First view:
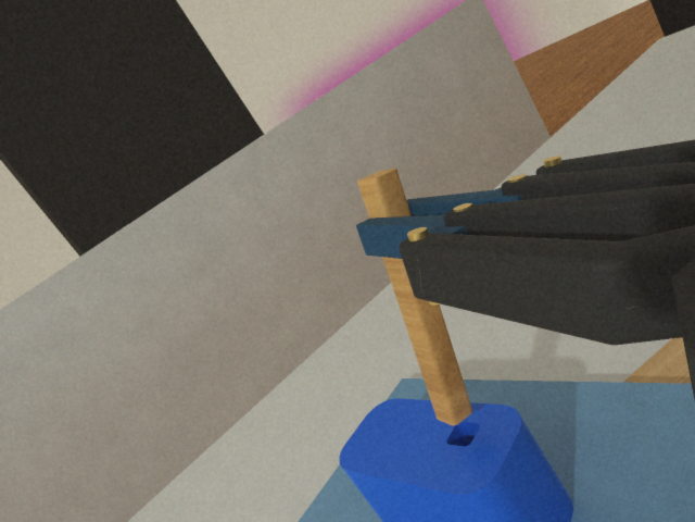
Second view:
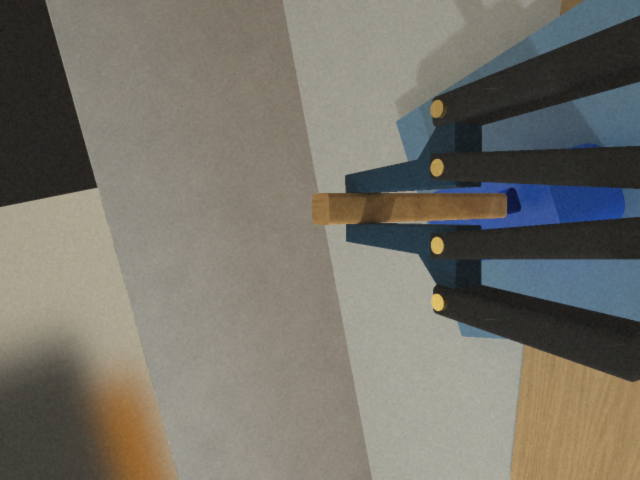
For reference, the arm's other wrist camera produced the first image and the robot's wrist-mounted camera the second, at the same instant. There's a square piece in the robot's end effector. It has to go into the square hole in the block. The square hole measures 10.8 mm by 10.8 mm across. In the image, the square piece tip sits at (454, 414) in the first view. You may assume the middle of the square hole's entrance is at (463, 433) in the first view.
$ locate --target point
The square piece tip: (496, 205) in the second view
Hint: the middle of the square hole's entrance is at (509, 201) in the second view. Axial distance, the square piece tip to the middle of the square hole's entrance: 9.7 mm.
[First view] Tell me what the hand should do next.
Swing the square piece's back end 13° left, pivoting on its tip. Roll it 12° counterclockwise, as seen from its back end. Shift the square piece 1.2 mm left and 1.6 mm to the far side. Then push it straight in.

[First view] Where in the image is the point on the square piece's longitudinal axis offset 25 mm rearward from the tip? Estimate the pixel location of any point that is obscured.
(434, 351)

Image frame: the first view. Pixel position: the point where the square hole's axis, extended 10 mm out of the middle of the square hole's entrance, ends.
(449, 413)

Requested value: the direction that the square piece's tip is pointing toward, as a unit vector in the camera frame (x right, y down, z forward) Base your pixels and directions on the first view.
[0.33, 0.91, 0.25]

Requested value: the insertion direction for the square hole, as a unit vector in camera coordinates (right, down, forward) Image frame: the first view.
[0.53, 0.80, 0.27]

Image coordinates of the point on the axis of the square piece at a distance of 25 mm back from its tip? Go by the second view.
(454, 206)

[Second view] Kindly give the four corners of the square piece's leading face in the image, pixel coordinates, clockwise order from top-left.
(486, 193), (507, 192), (506, 217), (486, 217)

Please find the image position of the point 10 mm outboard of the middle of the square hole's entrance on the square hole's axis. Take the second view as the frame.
(492, 206)

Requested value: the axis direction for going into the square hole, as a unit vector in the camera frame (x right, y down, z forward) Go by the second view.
[0.87, -0.26, 0.43]

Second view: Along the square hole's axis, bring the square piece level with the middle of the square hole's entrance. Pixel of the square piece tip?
(512, 200)

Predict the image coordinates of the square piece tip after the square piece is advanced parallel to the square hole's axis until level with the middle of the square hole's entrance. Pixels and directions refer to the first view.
(467, 434)

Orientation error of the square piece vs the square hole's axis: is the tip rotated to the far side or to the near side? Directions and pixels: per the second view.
Far side
